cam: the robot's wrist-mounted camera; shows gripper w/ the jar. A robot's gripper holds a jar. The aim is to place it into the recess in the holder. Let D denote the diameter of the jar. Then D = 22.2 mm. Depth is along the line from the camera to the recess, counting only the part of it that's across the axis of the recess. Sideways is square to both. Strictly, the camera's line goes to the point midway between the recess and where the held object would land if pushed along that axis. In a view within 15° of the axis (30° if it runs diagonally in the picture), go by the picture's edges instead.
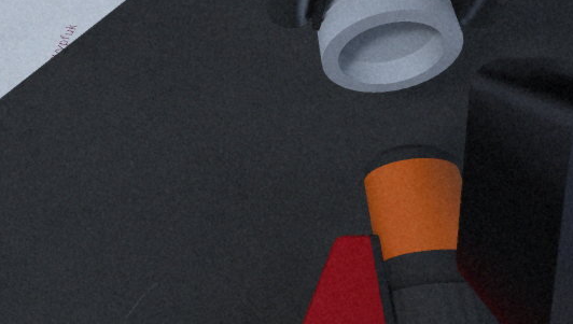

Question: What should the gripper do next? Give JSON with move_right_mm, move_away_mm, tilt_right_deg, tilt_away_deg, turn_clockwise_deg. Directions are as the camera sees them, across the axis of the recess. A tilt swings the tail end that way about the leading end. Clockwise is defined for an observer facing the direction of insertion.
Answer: {"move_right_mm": 2.3, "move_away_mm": -1.8, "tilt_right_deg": 0, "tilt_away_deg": 0, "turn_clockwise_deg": 0}
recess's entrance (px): [390, 55]
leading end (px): [406, 160]
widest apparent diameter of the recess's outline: 108 px
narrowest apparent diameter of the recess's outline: 59 px
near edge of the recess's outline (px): [383, 24]
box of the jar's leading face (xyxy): [369, 144, 444, 175]
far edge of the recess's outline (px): [396, 82]
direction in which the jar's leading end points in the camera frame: [0.00, -0.81, 0.59]
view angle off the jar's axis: 66°
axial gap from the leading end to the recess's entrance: 31 mm
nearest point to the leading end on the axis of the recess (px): [415, 156]
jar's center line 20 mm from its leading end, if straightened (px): [425, 241]
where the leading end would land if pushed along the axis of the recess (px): [383, 60]
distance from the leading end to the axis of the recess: 3 mm
